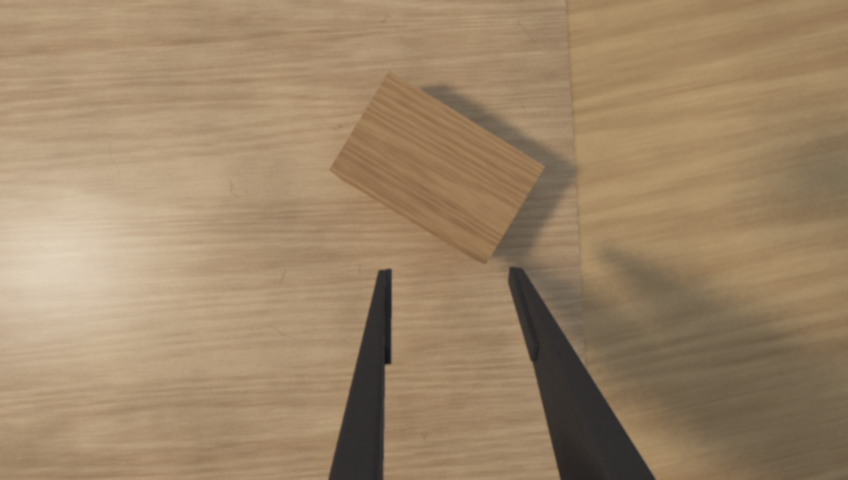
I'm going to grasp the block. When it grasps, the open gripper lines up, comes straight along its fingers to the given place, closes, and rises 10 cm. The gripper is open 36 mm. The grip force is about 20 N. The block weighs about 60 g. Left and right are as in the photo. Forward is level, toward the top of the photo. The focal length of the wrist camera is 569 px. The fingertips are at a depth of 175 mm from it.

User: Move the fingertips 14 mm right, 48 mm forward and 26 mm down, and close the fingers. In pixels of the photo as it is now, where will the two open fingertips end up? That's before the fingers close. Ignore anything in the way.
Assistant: (432, 133) and (534, 133)

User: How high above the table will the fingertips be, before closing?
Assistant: 45 mm

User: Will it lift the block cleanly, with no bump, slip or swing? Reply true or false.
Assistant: false

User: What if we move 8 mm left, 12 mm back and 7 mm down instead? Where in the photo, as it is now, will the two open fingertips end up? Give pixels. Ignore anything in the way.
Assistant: (368, 312) and (480, 311)

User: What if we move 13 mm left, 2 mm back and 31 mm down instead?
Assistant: (356, 274) and (456, 273)
